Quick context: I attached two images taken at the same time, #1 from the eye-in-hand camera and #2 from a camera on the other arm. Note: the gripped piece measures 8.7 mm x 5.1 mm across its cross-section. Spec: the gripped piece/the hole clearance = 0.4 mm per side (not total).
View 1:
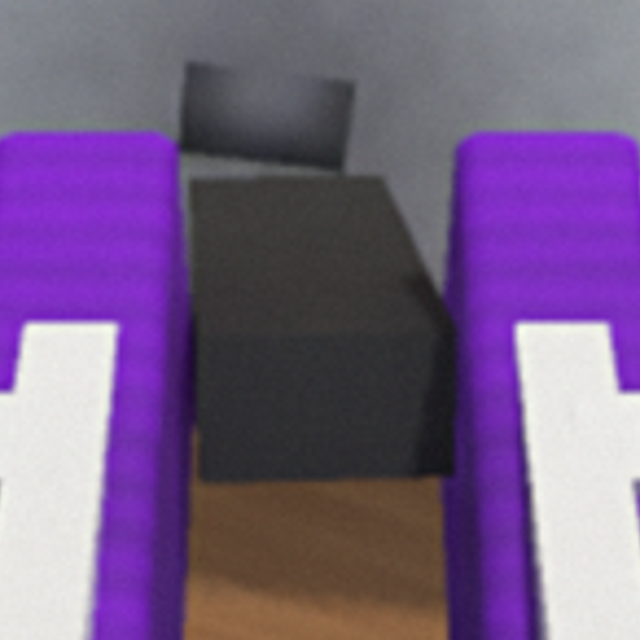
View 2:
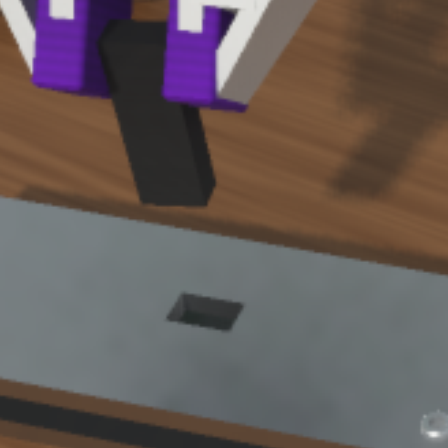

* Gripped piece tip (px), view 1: [285, 231]
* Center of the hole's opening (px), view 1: [264, 123]
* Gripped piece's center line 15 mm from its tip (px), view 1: [308, 324]
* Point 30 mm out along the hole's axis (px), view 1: [258, 256]
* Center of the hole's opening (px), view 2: [205, 311]
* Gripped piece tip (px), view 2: [179, 194]
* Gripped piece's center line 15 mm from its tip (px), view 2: [154, 99]
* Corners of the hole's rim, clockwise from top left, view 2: [181, 292], [245, 303], [229, 331], [164, 320]
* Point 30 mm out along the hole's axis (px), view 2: [172, 138]
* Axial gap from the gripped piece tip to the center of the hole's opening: 19.7 mm
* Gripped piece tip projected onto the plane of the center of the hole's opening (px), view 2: [200, 304]
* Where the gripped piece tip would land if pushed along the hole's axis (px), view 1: [285, 148]
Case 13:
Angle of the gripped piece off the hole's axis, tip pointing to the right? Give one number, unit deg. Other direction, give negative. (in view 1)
-3
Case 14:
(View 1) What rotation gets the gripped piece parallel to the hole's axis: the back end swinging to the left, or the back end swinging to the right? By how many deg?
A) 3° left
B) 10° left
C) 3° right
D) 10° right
A
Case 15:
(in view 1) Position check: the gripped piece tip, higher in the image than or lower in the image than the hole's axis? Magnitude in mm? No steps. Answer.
Lower, 1.4 mm
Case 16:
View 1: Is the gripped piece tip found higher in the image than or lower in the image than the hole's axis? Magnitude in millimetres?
Lower, 1.4 mm
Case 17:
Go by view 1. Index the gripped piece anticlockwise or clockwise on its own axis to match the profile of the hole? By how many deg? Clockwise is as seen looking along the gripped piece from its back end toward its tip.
Clockwise, 7°
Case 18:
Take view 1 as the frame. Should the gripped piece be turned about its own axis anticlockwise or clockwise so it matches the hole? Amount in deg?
Clockwise, 7°
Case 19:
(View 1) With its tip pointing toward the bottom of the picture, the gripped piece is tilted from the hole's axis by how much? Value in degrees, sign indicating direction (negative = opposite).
0
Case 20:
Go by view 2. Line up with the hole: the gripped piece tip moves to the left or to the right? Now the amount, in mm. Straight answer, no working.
Right, 0.5 mm
